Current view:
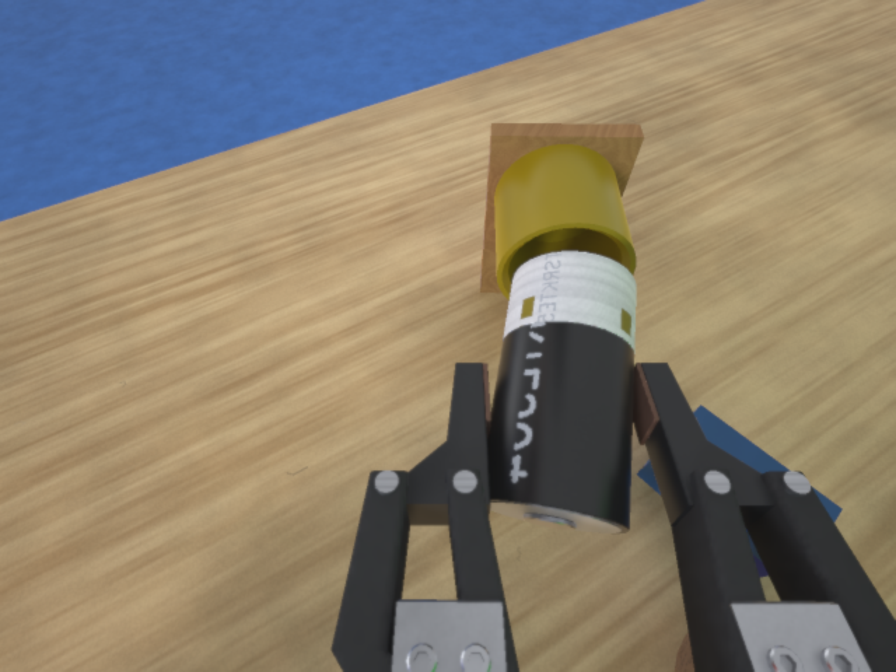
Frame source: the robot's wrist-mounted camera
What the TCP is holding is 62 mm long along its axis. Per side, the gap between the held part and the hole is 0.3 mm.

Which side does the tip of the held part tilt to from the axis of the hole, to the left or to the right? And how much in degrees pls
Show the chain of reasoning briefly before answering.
Tip at (572, 287)
50 mm back along its center line: (554, 468)
If it were straight, that would be at (598, 465)
The difference has a component of 44.4 px to the left
At about 4.59 px/mm, that's 44.4 / 4.59 = 9.7 mm
Its rear end leans asin(9.7 / 50) = 11° that way, so its tip points to the right
Final answer: Right, 11°
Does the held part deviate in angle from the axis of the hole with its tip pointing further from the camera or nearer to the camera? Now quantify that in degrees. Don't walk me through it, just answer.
Nearer, 5°
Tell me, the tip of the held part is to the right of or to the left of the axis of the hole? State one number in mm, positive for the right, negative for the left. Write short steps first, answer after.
Tip at (572, 287), hole at (564, 274)
Gap along the axis ≈ 10.8 mm
Pushed straight in, it lands at (568, 258)
Its miss has a component of 5.6 px to the right
Scale that way ≈ 3.5 px/mm
Offset = 5.6 / 3.5 = 1.6 mm
Final answer: 1.6
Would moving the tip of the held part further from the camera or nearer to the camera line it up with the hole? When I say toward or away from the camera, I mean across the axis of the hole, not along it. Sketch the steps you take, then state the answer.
Tip at (572, 287), hole at (564, 274)
Gap along the axis ≈ 10.8 mm
Pushed straight in, it lands at (568, 258)
Its miss has a component of 14.8 px nearer to the camera
Scale that way ≈ 2.24 px/mm
Offset = 14.8 / 2.24 = 6.6 mm
Final answer: Further
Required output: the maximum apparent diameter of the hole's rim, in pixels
116 px
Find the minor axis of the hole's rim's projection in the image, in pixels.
73 px
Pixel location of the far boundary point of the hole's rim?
(569, 306)
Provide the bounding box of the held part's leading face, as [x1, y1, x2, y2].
[512, 250, 636, 317]
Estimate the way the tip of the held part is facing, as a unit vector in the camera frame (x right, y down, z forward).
[0.20, -0.88, 0.43]
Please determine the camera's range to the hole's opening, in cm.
14.6 cm
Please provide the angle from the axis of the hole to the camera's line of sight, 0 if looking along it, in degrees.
50°
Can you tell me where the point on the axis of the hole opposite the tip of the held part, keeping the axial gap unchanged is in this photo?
(568, 302)
